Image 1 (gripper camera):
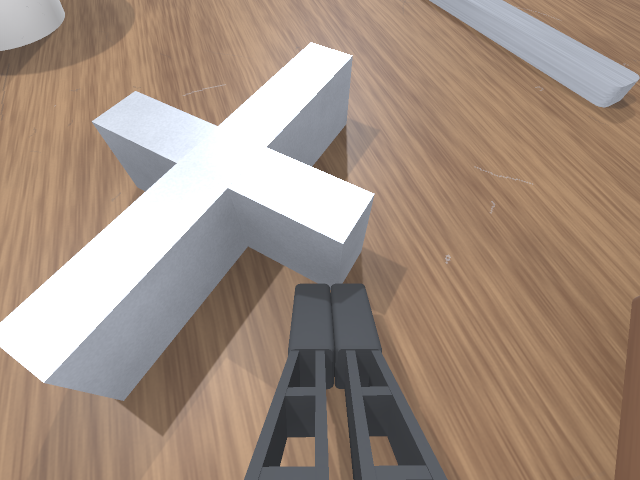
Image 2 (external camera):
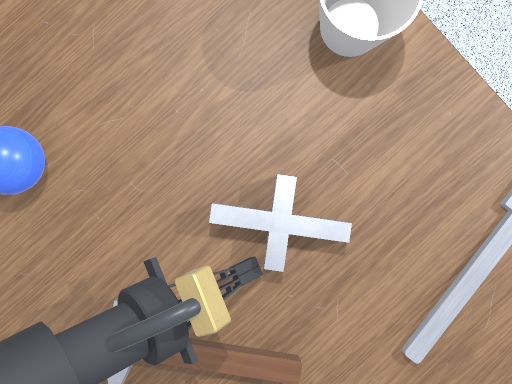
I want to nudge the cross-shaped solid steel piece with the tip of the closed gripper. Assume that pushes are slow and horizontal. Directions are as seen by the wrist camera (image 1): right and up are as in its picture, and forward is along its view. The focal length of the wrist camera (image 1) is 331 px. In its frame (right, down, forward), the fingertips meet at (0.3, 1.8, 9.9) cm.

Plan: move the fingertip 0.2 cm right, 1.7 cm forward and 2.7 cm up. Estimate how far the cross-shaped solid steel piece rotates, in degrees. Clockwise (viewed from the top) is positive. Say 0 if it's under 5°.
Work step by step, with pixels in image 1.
The push goes from (329, 301) to (333, 214).
In image 1, it goes mostly up.
The center of mass is at (233, 189). Projected to the push's height, it's at (236, 199).
The push's line passes right of the center of mass.
Pushing up, right of the center of mass, turns it counterclockwise.
Answer: -22
